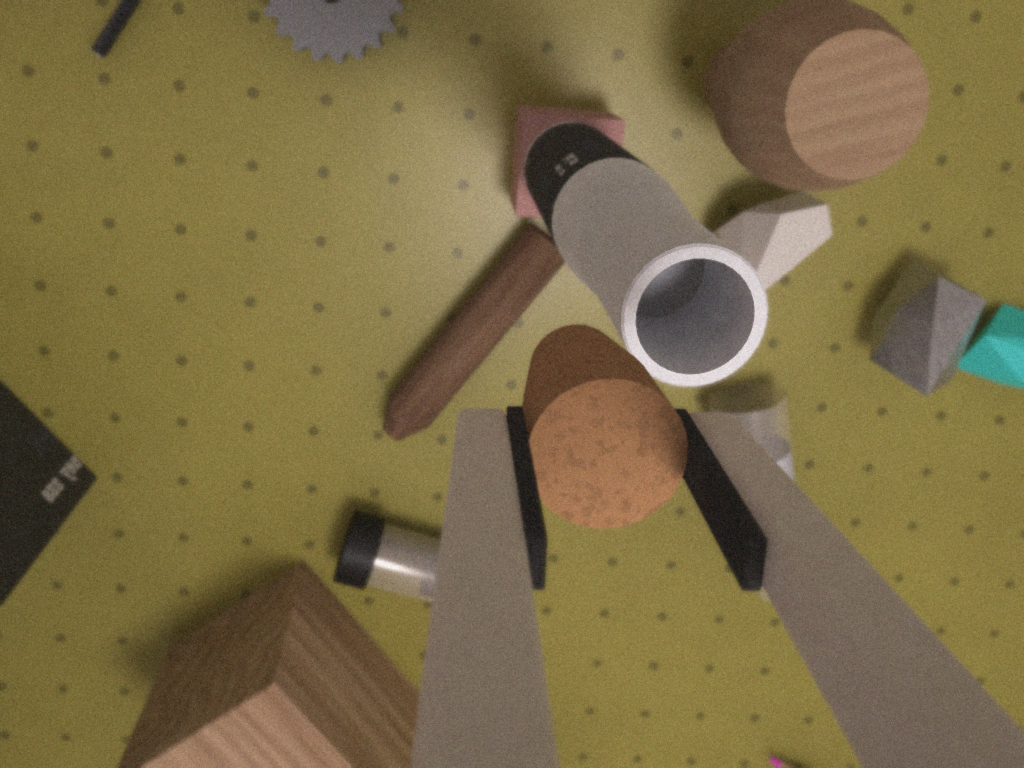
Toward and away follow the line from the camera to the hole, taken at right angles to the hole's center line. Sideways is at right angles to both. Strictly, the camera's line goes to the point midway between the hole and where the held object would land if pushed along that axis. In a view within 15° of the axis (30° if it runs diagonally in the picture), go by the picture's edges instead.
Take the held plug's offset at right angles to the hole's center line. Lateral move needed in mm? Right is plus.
17.4 mm

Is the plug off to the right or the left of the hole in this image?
The left
